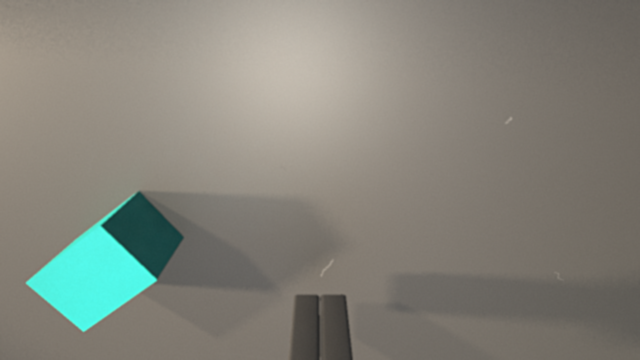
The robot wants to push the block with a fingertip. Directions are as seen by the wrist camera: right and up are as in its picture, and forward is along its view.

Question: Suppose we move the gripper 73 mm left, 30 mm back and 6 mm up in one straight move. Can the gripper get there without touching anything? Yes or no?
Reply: Yes

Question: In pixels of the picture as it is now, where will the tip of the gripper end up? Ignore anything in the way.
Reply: (28, 328)

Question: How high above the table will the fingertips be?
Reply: 40 mm
